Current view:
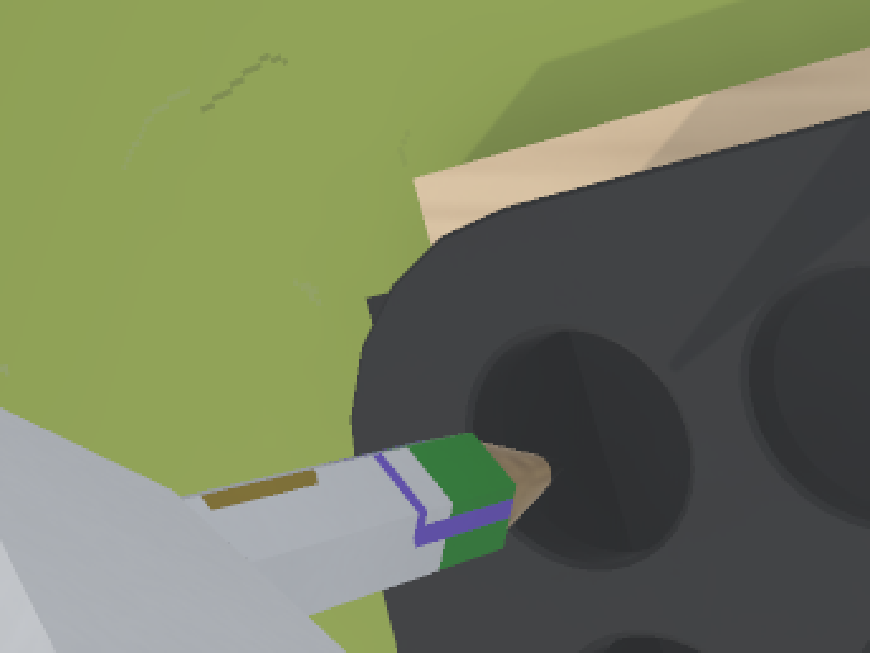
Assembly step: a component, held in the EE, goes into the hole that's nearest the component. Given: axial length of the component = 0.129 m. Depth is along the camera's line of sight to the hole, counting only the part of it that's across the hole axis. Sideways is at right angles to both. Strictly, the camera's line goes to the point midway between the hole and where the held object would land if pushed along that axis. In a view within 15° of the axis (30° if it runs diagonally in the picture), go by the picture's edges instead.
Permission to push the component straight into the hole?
Yes. It's lined up and straight, so slide it straight in.
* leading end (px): [557, 465]
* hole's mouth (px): [574, 445]
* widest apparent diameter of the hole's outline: 245 px
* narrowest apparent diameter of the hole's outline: 204 px
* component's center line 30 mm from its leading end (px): [316, 534]
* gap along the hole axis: 4.3 mm
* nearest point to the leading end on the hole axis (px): [547, 453]
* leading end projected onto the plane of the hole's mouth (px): [584, 457]
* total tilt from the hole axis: 0°
